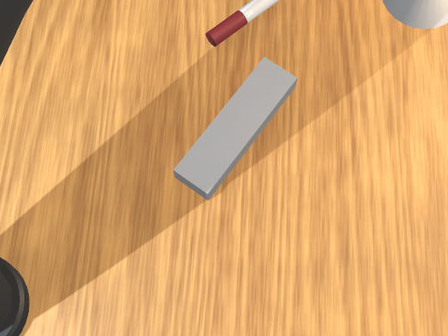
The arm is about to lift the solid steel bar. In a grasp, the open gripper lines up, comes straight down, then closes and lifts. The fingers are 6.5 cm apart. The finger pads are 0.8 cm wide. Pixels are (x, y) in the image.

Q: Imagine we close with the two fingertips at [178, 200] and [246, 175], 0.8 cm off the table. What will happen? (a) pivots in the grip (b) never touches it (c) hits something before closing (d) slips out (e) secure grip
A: d
